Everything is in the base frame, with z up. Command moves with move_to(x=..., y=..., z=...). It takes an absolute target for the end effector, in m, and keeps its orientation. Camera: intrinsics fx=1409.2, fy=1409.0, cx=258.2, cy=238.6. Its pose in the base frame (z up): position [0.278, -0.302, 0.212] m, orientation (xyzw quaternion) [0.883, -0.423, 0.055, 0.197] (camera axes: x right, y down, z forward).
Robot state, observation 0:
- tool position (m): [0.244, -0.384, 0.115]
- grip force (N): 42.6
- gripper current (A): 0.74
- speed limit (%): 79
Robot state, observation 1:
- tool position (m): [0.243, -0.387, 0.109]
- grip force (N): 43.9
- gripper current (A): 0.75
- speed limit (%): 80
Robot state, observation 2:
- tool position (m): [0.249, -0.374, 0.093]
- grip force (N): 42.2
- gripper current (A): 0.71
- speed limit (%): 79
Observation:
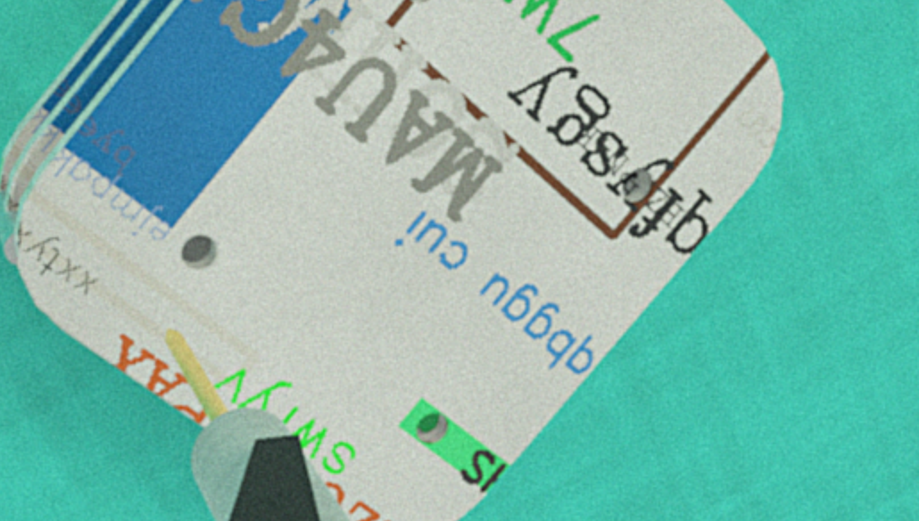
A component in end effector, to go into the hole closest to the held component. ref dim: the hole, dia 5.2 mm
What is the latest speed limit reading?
79%
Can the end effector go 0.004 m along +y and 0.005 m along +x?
move_to(x=0.254, y=-0.370, z=0.093)
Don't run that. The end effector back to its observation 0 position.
move_to(x=0.244, y=-0.384, z=0.115)
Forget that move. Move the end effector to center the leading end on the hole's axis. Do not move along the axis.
move_to(x=0.258, y=-0.376, z=0.093)
